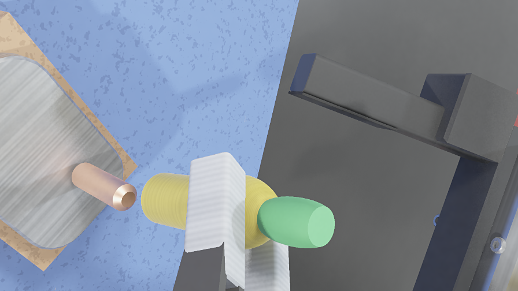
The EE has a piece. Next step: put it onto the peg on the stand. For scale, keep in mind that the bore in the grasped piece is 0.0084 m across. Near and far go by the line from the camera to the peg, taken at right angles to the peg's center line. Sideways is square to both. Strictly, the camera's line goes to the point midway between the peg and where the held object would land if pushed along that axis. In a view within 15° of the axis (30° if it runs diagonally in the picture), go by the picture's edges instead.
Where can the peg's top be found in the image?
x=128, y=199
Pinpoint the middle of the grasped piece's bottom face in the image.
x=163, y=198
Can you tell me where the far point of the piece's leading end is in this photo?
x=182, y=207
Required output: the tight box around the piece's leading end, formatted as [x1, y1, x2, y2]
[140, 172, 184, 223]
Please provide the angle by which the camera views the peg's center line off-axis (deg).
41
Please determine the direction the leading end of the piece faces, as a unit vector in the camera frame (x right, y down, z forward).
[-0.67, -0.03, 0.74]
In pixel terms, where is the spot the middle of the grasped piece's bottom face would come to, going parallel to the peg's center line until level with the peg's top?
x=149, y=191
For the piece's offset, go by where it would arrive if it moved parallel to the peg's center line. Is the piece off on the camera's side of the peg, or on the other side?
the other side
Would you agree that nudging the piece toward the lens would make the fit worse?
No
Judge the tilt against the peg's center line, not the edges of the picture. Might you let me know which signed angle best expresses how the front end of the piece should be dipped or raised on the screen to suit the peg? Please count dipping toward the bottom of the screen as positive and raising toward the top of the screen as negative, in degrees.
-9°
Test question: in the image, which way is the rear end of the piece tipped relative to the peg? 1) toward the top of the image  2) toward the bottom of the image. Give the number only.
1
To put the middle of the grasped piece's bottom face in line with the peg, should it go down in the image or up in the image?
down
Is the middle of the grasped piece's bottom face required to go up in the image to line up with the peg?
no
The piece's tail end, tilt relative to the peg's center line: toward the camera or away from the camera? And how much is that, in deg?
12 degrees toward
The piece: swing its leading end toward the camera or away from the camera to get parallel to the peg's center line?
toward
